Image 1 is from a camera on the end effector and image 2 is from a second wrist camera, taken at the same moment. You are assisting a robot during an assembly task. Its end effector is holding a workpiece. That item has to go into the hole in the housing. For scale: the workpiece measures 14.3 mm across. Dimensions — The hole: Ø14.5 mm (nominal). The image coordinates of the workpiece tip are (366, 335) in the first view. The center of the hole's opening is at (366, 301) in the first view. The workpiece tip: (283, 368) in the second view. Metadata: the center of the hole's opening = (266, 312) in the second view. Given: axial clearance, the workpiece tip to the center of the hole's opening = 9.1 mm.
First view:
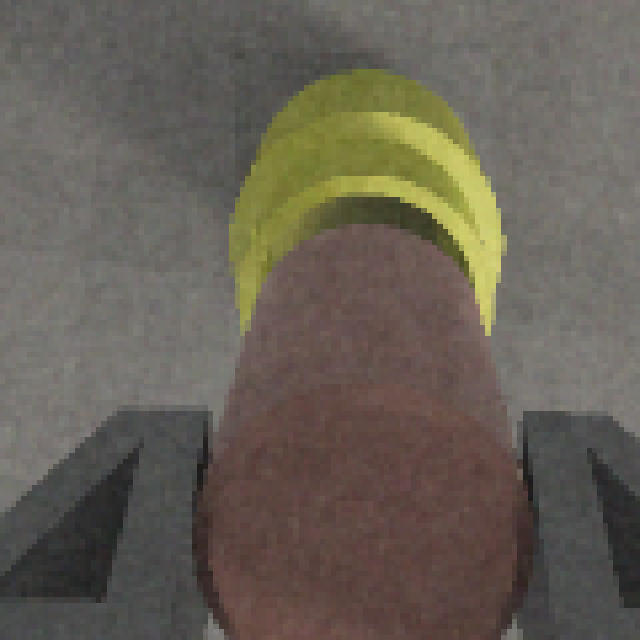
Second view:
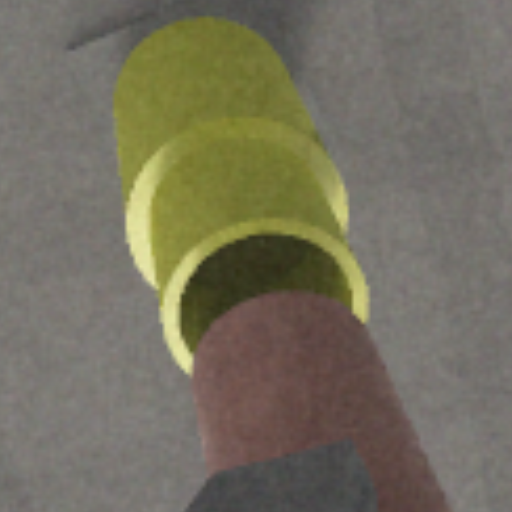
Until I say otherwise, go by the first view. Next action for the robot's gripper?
It's lined up and straight, so guide it straight in.
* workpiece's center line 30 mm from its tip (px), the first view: (364, 498)
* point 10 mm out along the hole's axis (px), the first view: (366, 338)
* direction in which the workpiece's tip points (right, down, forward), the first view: [0.02, -0.38, 0.92]
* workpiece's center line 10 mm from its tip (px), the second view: (305, 438)
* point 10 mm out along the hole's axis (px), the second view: (285, 373)
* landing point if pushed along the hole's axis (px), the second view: (265, 312)
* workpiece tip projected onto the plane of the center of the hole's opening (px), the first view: (366, 301)
